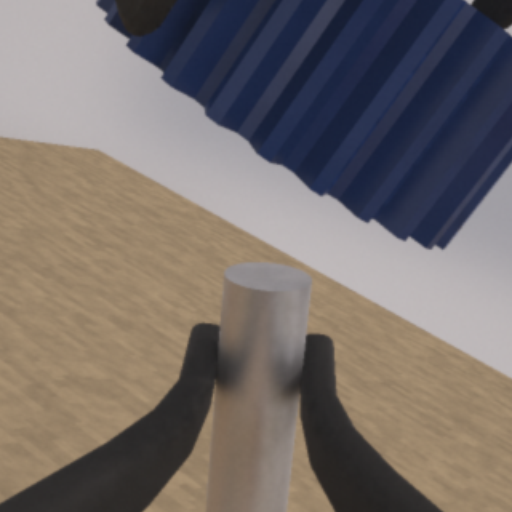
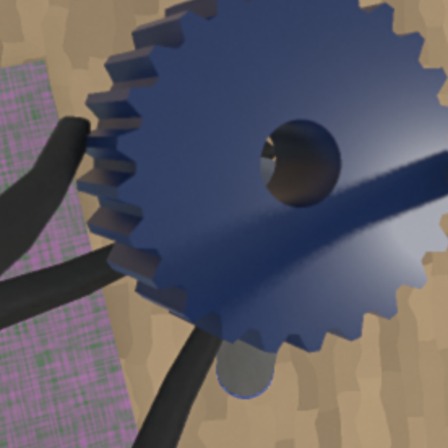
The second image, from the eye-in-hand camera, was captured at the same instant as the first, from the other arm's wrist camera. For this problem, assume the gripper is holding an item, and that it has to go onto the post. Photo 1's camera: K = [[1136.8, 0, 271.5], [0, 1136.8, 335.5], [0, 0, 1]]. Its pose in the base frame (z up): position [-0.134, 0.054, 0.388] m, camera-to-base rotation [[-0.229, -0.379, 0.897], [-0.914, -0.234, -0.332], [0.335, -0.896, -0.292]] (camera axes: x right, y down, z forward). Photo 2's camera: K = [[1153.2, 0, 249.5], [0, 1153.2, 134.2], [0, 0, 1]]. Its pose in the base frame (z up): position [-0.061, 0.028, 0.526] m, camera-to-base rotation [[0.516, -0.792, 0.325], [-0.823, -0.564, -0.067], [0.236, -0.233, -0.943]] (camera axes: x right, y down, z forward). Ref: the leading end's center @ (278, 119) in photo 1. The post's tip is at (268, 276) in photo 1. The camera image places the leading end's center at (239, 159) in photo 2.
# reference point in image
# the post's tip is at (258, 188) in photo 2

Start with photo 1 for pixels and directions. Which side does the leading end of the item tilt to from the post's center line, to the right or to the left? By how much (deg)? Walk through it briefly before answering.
Leading end at (278, 119)
10 mm back along its center line: (331, 42)
If it were straight, that would be at (287, 26)
The difference has a component of 45.8 px to the right
At about 9.33 px/mm, that's 45.8 / 9.33 = 4.9 mm
Its tail end leans asin(4.9 / 10) = 29° that way, so its leading end points to the left
Final answer: left, 29 deg
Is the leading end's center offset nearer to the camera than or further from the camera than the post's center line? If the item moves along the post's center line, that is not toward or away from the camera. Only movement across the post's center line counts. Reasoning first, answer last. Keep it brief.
Photo 1: leading end at (278, 119), post at (268, 276)
Photo 2: leading end at (239, 159), post at (258, 188)
Let g be the gap along the axis, d the offset away from photo 1's camera, and s the offset to the right in photo 1
s ≈ -0.5 mm
In photo 1 it looks 17.3 mm out along the axis: 0.95 g + 0.32 d = 17.3
In photo 2 it looks -3.0 mm across the axis (right is positive): 0.66 d + 0.75 s = -3.0
Solving: g = 19.6 mm, d = -4.0 mm
Final answer: nearer
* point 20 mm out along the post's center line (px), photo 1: (284, 109)
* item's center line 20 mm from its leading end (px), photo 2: (297, 163)
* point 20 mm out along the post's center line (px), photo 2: (262, 142)
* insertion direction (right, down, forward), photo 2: [-0.02, 0.37, 0.93]
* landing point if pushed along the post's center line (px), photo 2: (238, 203)
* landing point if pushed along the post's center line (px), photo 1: (263, 286)
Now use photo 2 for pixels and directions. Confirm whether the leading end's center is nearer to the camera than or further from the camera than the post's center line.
nearer
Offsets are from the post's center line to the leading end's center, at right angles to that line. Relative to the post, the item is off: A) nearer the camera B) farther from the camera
A
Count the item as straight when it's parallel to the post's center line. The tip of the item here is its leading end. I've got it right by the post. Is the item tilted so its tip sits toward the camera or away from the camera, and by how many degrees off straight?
Tip away from the camera, 21°
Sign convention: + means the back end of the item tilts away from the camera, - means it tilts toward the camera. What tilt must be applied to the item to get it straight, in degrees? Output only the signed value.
+21
